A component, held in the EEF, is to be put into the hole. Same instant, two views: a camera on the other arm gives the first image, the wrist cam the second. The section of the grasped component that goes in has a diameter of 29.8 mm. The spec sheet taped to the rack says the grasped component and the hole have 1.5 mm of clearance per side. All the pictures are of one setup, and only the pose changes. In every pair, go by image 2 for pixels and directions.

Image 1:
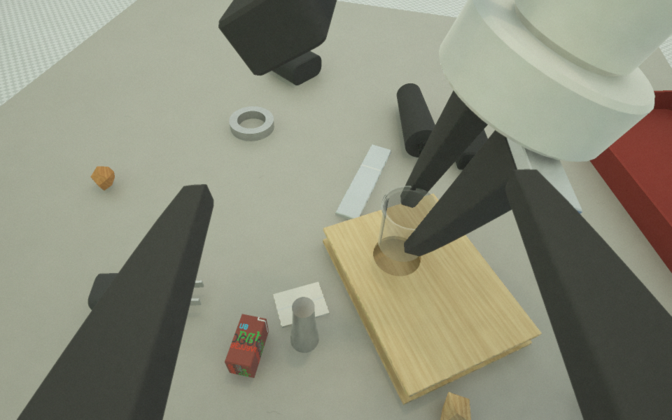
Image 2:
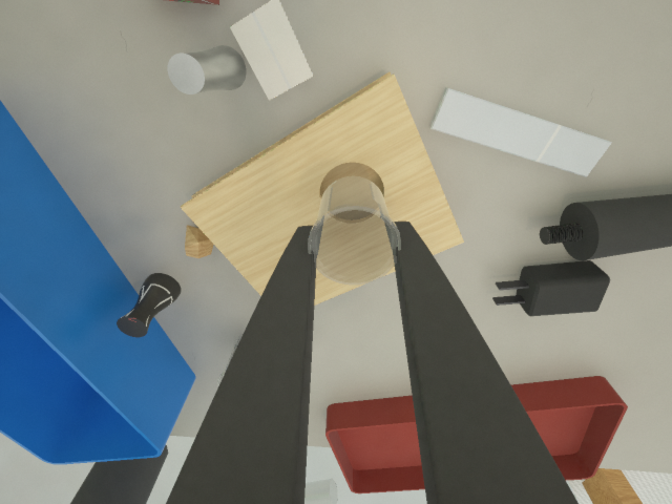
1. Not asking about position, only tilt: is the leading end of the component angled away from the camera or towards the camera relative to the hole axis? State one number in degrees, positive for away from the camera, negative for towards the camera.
0
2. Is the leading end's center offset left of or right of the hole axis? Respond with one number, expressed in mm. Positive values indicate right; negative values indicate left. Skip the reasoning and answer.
0.0
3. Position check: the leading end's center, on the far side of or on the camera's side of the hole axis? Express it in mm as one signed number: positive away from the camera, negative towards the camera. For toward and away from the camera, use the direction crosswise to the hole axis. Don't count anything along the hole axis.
0.0
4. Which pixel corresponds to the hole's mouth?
[351, 194]
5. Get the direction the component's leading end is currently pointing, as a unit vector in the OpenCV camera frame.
[0.02, -0.54, 0.84]

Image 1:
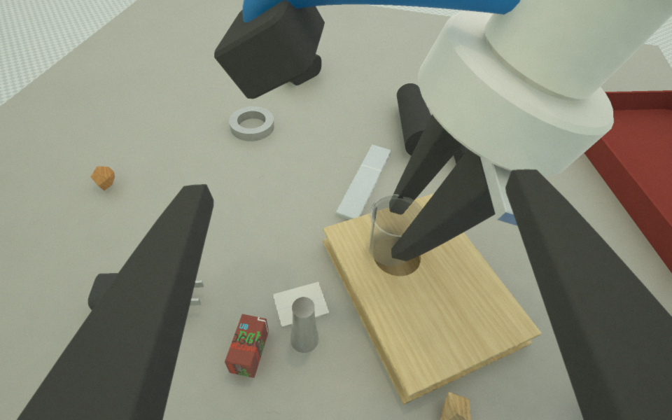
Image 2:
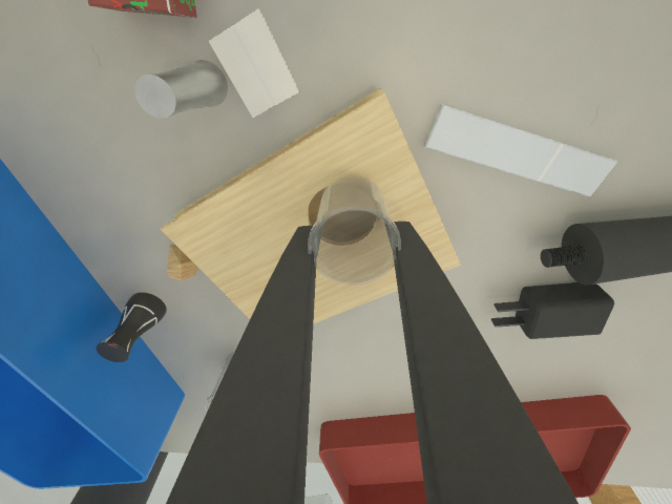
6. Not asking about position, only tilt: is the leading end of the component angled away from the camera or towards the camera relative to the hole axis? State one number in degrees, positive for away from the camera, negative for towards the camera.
0
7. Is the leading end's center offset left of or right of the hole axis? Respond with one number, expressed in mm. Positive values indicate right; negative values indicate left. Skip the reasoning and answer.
5.1
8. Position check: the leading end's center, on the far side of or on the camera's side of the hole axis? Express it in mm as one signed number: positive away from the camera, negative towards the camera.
-5.3
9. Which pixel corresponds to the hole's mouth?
[341, 216]
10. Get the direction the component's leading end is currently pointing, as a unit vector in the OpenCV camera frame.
[0.02, -0.54, 0.84]
